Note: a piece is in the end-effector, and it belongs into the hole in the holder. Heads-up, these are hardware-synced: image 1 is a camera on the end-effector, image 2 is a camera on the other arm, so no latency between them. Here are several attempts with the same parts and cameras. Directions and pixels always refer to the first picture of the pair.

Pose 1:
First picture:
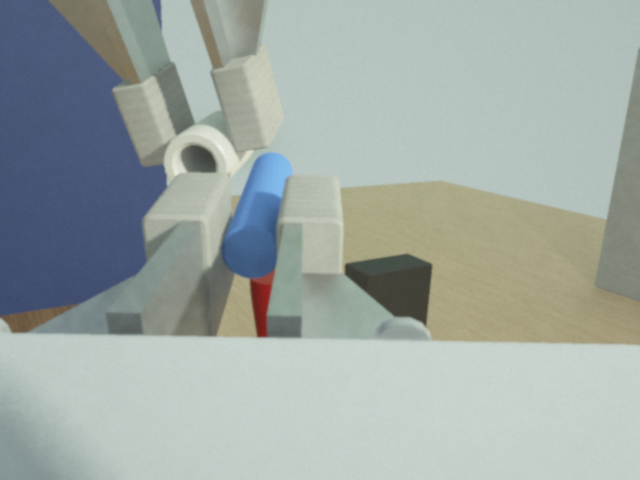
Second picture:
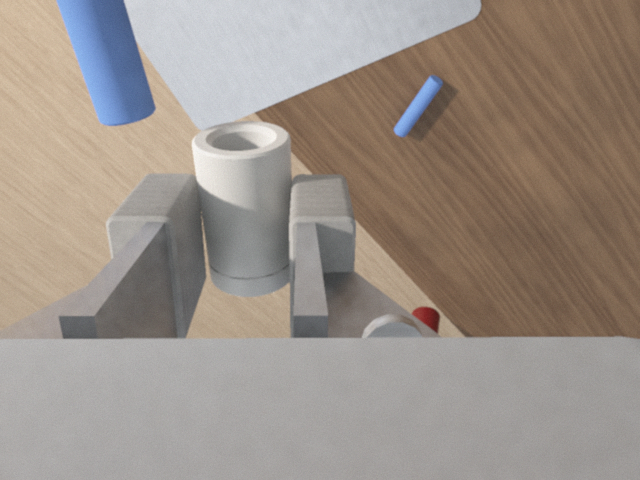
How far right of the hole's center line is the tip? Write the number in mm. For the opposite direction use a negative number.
19
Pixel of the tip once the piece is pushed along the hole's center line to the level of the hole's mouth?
(274, 168)
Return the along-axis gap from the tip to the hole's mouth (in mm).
3 mm

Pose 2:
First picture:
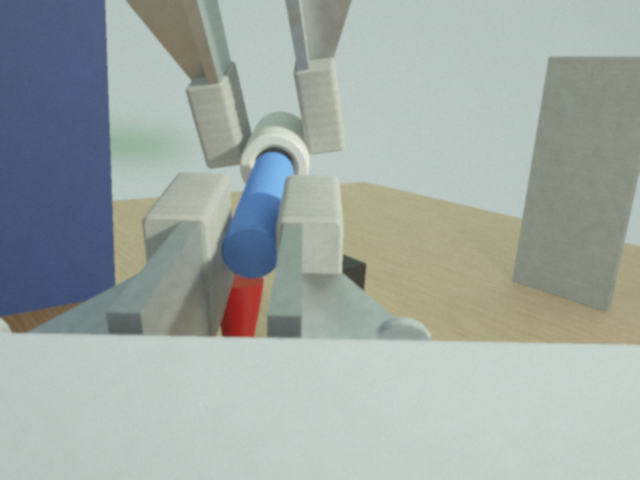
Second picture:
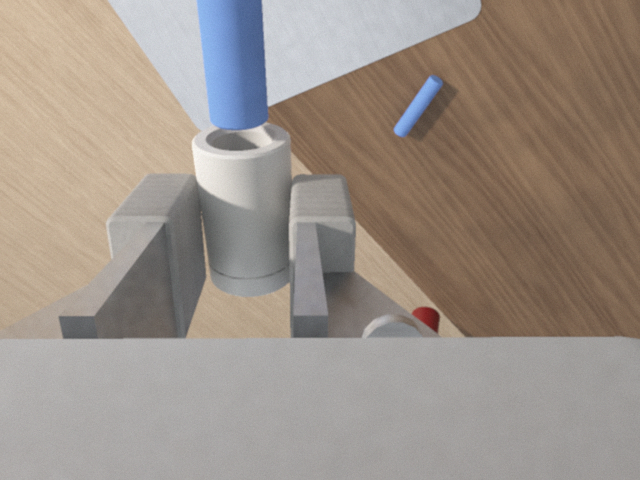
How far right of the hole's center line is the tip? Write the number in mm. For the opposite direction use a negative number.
0
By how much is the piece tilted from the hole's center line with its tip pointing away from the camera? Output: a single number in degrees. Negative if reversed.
0
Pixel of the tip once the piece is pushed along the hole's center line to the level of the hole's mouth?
(274, 168)
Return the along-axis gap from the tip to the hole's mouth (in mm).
3 mm
